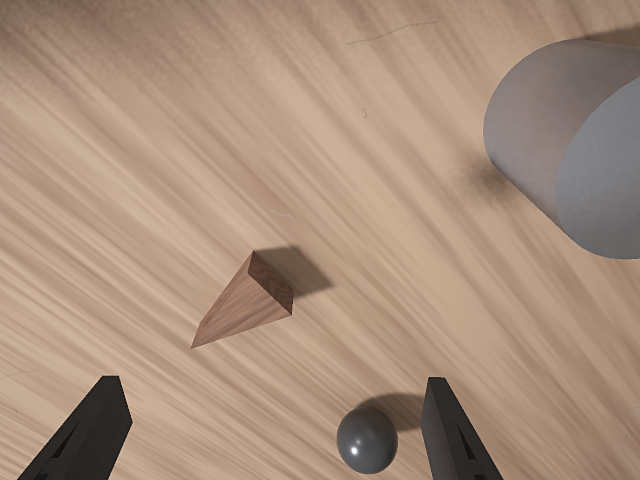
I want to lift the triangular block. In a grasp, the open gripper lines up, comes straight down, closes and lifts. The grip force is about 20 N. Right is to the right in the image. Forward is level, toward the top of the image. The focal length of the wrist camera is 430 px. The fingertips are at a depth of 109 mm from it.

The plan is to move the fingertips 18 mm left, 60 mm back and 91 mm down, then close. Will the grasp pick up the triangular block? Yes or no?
Yes
